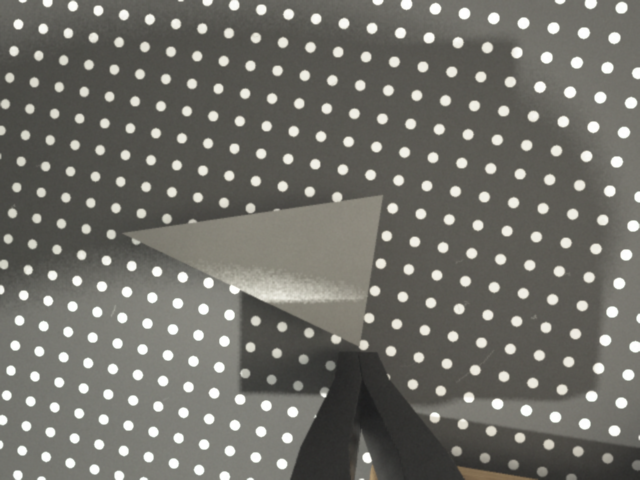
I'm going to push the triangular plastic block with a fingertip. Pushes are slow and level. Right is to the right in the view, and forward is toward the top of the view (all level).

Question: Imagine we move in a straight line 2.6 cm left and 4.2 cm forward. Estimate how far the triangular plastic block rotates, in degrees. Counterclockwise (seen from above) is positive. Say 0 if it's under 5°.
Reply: 25

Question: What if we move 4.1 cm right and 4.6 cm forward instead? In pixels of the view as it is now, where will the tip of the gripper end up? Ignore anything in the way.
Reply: (453, 273)
